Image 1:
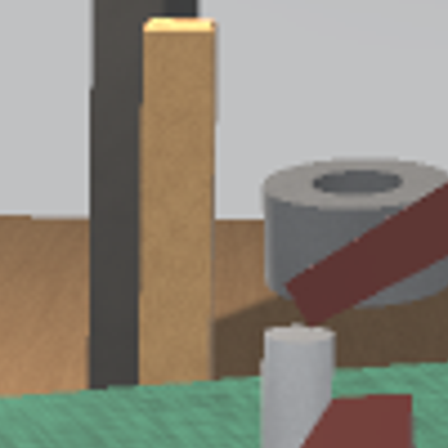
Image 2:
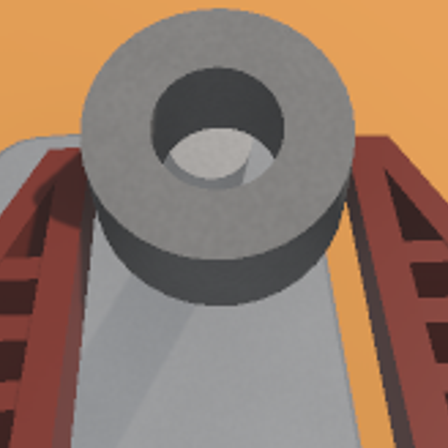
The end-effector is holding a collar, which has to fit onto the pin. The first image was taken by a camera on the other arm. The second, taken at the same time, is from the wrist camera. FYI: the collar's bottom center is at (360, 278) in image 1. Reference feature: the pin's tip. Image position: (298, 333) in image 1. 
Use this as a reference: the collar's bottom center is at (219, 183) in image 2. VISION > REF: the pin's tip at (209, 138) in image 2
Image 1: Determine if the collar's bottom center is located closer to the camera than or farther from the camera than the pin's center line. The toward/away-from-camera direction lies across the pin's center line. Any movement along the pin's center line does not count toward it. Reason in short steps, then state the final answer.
Image 1: bottom at (360, 278), pin at (298, 333)
Image 2: bottom at (219, 183), pin at (209, 138)
Let g be the gap along the axis, d the offset away from image 1's camera, and s the offset to the right in image 1
s ≈ 8.2 mm
In image 1 it looks 7.6 mm out along the axis: 0.97 g + 0.24 d = 7.6
In image 2 it looks 1.8 mm across the axis (right is positive): 0.8 d + 0.6 s = 1.8
Solving: g = 8.8 mm, d = -3.9 mm
Answer: closer
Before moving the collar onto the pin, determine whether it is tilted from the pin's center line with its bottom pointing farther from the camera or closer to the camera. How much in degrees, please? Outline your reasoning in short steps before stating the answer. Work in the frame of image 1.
If it were straight, the collar would be seen about 78° from end-on
It's seen about 72° from end-on
Its rear end leans 78 - 72 = 6° closer to the camera, so its bottom points farther from the camera
Answer: 6 deg farther
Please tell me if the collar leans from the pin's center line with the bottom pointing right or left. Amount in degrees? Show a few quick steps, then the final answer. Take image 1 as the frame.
Bottom at (360, 278)
10 mm back along its center line: (358, 207)
If it were straight, that would be at (361, 205)
The difference has a component of 3.4 px left
At about 7.44 px/mm, that's 3.4 / 7.44 = 0.5 mm
Its rear end leans asin(0.5 / 10) = 3° that way, so its bottom points right
Answer: 3 deg right
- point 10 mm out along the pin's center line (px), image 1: (300, 262)
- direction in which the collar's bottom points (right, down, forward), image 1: [0.01, 0.97, 0.22]
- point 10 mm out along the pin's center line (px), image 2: (216, 98)
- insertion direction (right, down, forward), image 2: [-0.07, 0.53, 0.85]
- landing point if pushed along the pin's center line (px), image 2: (212, 215)
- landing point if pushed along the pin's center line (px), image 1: (358, 341)
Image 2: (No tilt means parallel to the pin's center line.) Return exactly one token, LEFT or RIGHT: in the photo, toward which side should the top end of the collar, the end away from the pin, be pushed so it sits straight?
RIGHT
